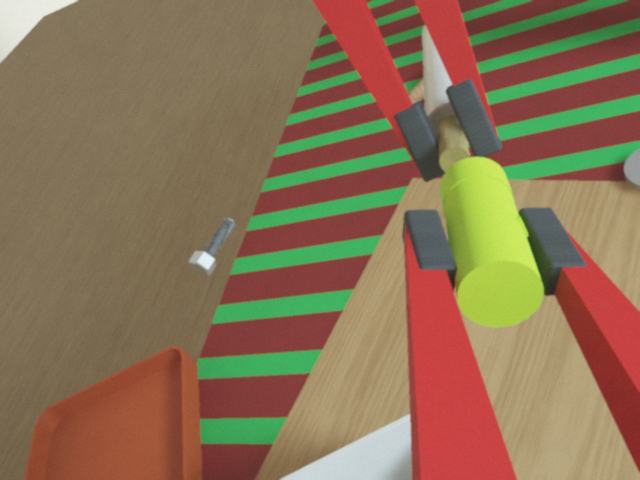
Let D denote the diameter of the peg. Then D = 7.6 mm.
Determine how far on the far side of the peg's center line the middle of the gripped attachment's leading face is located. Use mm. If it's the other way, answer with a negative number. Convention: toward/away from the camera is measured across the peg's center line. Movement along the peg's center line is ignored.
1.4
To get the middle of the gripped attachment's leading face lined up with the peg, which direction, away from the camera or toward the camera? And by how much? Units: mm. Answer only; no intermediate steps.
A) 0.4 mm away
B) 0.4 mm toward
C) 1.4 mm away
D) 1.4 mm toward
D
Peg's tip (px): [454, 161]
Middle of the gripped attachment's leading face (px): [473, 186]
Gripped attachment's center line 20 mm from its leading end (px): [484, 230]
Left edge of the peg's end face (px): [439, 163]
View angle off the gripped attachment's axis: 29 deg
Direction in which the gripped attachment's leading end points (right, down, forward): [0.09, -0.54, 0.84]
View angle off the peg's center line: 26 deg
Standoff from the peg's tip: 12.3 mm
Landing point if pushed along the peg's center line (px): [469, 163]
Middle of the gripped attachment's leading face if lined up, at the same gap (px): [457, 183]
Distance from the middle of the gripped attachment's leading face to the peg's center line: 3.8 mm
